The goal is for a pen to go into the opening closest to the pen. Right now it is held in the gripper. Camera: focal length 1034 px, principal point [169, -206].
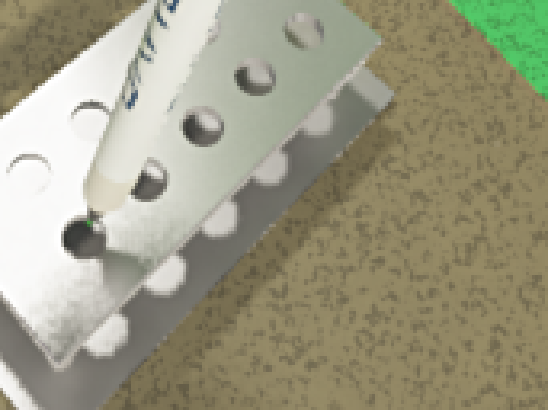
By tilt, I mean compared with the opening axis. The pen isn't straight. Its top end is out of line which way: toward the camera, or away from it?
away

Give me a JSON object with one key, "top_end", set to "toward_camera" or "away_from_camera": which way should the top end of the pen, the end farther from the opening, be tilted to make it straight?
{"top_end": "toward_camera"}

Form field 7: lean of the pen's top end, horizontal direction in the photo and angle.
Right, 8.3°

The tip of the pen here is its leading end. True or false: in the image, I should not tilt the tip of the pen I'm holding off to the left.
True
